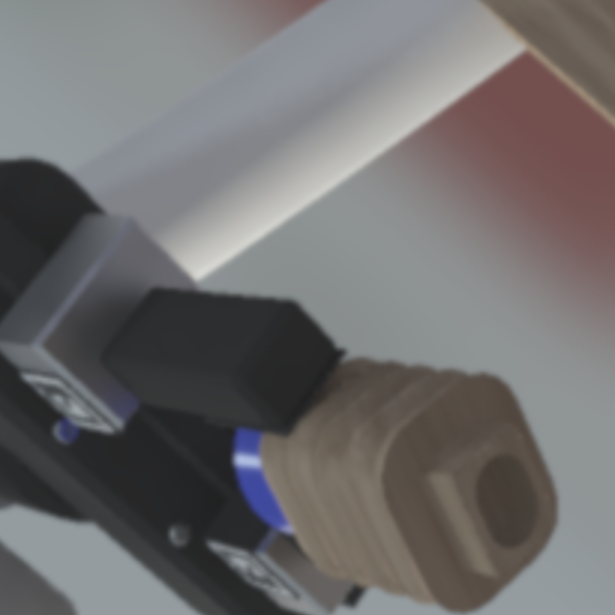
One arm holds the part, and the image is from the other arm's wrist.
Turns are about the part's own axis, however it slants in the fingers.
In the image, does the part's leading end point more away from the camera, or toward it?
toward
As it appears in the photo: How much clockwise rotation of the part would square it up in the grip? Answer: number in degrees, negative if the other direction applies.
-17
